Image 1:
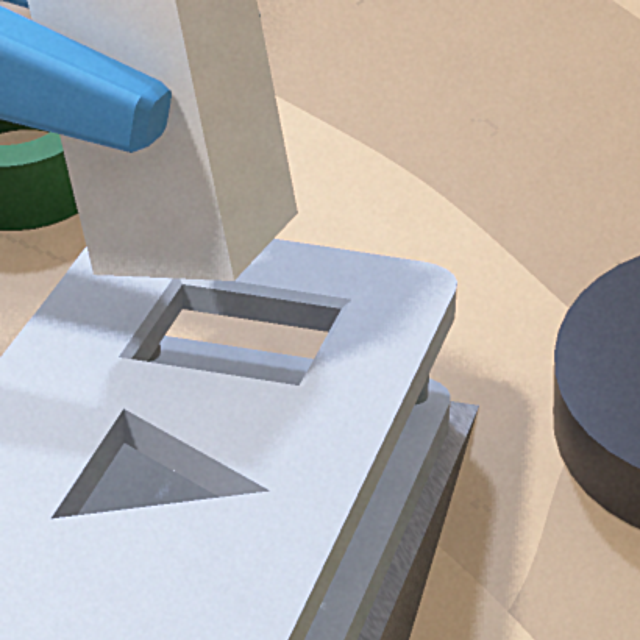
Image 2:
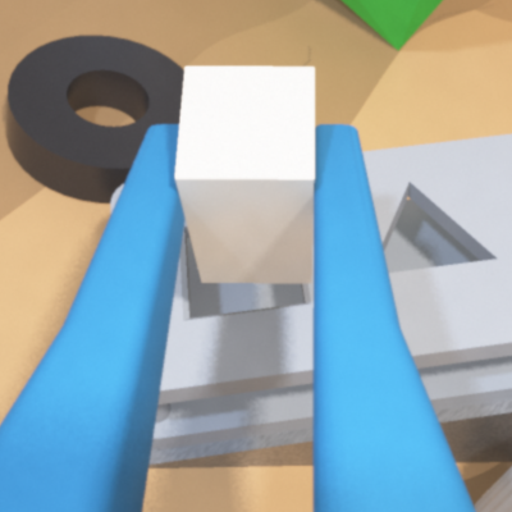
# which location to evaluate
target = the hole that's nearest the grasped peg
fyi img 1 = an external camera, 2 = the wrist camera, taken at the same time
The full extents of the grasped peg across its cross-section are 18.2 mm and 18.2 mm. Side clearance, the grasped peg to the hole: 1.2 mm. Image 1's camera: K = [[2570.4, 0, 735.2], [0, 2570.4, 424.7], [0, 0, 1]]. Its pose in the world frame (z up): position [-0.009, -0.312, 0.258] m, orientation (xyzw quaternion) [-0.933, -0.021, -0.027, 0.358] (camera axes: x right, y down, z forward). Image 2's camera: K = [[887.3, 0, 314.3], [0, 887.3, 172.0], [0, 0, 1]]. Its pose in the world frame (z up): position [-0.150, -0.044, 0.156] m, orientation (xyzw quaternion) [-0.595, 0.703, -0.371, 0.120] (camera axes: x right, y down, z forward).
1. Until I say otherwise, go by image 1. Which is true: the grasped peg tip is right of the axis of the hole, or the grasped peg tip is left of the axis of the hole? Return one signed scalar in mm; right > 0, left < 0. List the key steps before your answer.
Tip at [197, 243], hole at [238, 327]
Gap along the axis ≈ 12.6 mm
Pushed straight in, it lands at [197, 335]
Its miss has a component of 40.8 px left
Scale that way ≈ 8.37 px/mm
Offset = 40.8 / 8.37 = 4.9 mm
Answer: -4.9

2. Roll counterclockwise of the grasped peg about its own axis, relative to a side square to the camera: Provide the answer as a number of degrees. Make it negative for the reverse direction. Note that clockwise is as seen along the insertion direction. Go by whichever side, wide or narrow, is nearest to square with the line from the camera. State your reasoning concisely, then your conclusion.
Across its tip, its midline runs from [129, 240] to [267, 246]
Square to the camera, that would run from [120, 258] to [273, 228]
So it's rolled about 31° clockwise
Answer: -31

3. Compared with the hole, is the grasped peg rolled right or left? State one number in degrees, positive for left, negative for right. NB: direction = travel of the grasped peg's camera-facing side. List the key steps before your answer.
Across its tip, its midline runs from [129, 240] to [267, 246]
Matched to the hole, that would run from [124, 245] to [270, 241]
So it's rolled about 8° left
Answer: 8

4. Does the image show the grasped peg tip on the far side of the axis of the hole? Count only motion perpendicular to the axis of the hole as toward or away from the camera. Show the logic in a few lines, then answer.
Image 1: tip at [197, 243], hole at [238, 327]
Image 2: tip at [258, 233], hole at [242, 260]
Let g be the gap along the axis, d the offset away from image 1's camera, and s the offset to the right in image 1
s ≈ -4.9 mm
In image 1 it looks 9.9 mm out along the axis: 0.87 g + 0.49 d = 9.9
In image 2 it looks 3.4 mm across the axis (right is positive): -0.96 d - 0.26 s = 3.4
Solving: g = 12.6 mm, d = -2.2 mm
Answer: no

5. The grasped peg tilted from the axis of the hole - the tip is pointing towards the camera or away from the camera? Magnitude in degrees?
3° towards

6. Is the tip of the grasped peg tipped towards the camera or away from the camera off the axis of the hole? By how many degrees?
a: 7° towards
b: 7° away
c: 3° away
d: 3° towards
d
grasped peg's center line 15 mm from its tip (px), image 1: [172, 127]
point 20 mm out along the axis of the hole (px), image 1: [239, 180]
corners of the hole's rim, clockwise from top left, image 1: [182, 276], [342, 301], [297, 381], [129, 354]
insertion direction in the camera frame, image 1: [-0.11, 0.85, 0.51]
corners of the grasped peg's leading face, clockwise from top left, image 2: [208, 186], [312, 187], [311, 283], [201, 282]
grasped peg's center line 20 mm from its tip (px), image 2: [252, 175]
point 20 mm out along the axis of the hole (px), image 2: [232, 190]
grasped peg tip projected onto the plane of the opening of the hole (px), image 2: [263, 275]
